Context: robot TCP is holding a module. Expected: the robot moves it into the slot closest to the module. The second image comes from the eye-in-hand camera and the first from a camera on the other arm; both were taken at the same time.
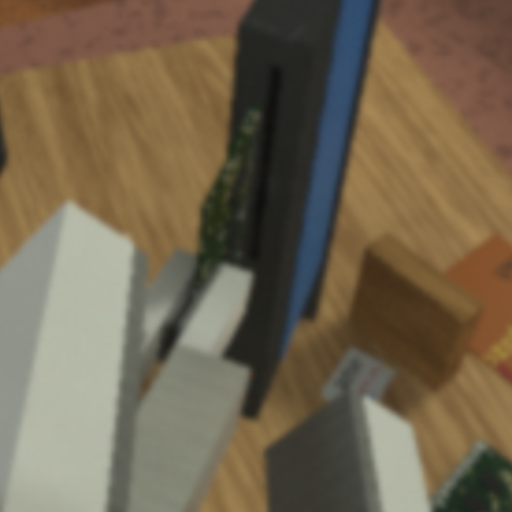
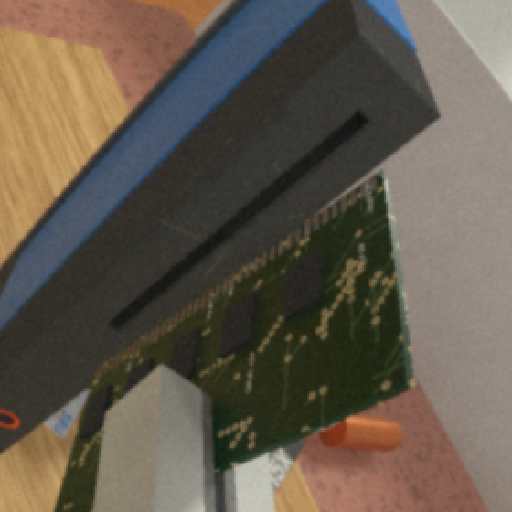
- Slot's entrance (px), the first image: (262, 174)
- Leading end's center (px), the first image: (243, 205)
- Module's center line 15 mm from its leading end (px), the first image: (226, 241)
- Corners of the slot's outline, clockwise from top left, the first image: (270, 67), (281, 70), (256, 263), (247, 260)
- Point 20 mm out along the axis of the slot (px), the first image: (241, 217)
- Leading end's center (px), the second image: (215, 289)
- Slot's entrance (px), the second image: (217, 239)
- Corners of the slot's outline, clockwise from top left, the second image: (106, 325), (356, 113), (368, 125), (117, 331)
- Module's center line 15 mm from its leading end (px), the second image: (204, 351)
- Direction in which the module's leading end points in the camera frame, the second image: [0.15, -0.71, 0.69]
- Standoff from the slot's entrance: 17.4 mm
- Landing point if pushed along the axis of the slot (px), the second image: (224, 231)
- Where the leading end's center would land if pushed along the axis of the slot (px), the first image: (262, 168)
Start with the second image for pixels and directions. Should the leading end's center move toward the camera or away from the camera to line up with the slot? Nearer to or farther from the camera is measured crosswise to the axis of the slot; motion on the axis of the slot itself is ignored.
Away
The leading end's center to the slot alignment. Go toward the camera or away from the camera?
Away
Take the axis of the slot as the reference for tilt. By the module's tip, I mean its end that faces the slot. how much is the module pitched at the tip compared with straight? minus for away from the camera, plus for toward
+2°
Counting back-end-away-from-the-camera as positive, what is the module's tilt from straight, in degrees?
2 degrees
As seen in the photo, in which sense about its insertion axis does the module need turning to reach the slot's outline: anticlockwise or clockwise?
anticlockwise
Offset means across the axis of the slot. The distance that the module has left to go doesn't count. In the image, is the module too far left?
No
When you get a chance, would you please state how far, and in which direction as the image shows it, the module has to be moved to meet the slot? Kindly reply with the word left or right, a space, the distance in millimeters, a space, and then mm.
left 1.0 mm
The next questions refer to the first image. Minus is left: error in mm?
-1.0 mm
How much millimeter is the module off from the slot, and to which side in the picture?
1.0 mm to the left
